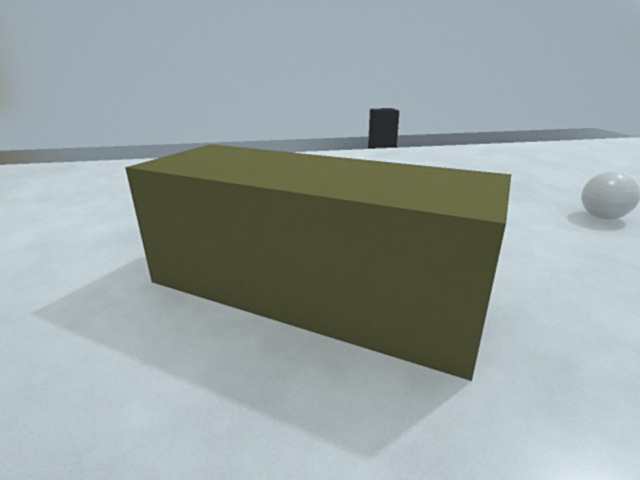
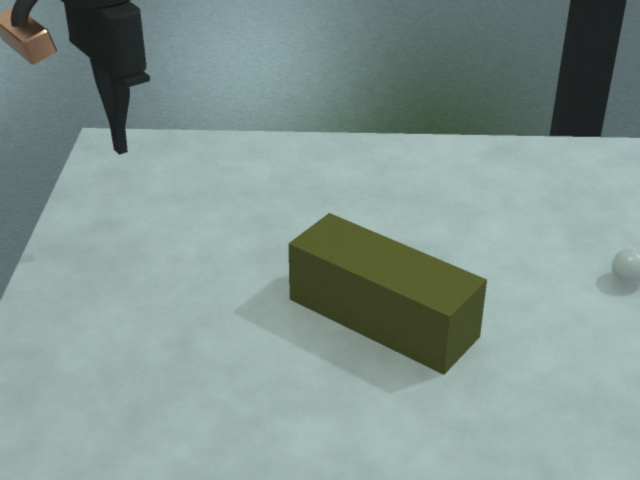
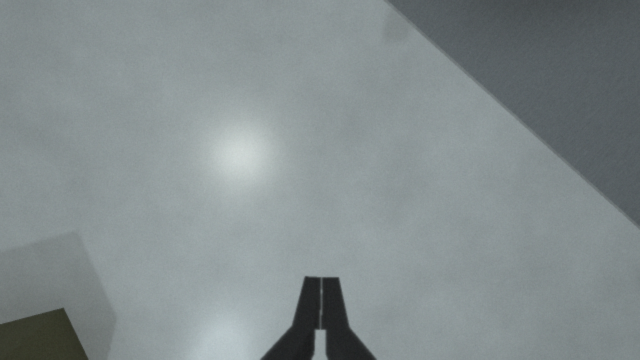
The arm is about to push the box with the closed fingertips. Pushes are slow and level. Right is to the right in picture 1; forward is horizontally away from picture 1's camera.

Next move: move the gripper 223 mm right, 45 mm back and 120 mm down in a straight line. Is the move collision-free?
No.
